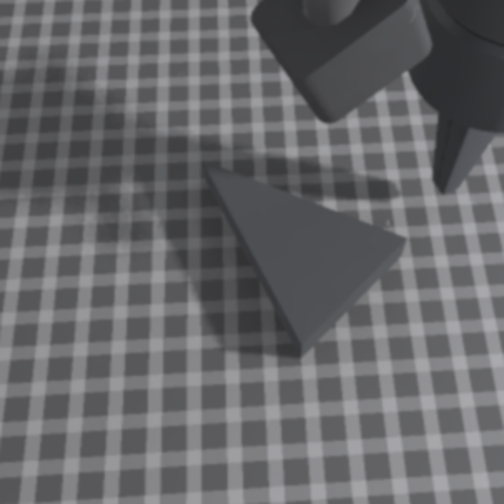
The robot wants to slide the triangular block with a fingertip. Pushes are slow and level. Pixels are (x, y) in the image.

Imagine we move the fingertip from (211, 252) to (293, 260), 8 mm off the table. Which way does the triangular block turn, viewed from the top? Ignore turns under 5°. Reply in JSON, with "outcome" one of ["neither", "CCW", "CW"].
{"outcome": "neither"}
